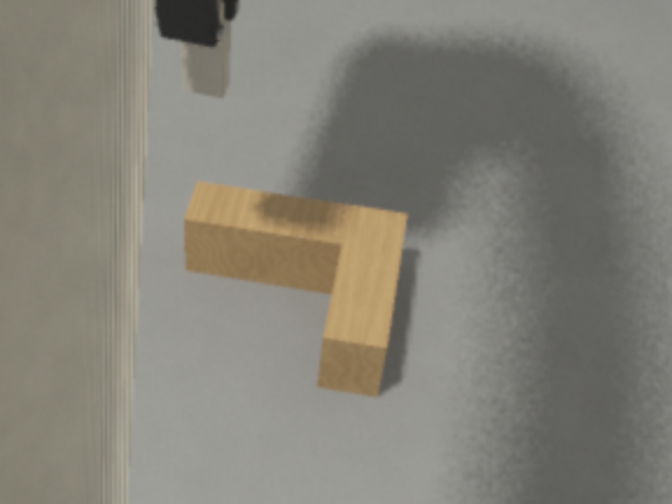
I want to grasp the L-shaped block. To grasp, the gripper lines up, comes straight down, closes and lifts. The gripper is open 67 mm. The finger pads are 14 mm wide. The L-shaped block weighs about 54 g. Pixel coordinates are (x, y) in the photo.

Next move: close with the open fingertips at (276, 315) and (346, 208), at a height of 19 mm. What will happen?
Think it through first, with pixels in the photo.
Way in: clear.
The fingers overlap it by 10 mm from their tips.
Width at the pads: 25 mm
Once gripped, the pads press on it about 5° from head-on.
Weight: about 54 g
Center of mass: (317, 269), 16 mm horizontally from the middle of where it's gripped
The pads can hold that.
Answer: It's held firmly, and lifts cleanly.
